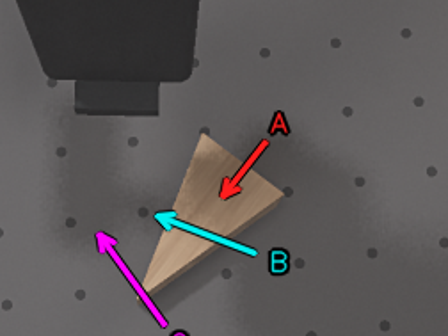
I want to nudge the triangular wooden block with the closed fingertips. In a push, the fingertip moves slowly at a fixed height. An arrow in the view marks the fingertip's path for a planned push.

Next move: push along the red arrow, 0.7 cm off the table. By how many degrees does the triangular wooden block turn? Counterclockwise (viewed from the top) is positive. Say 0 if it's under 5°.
0
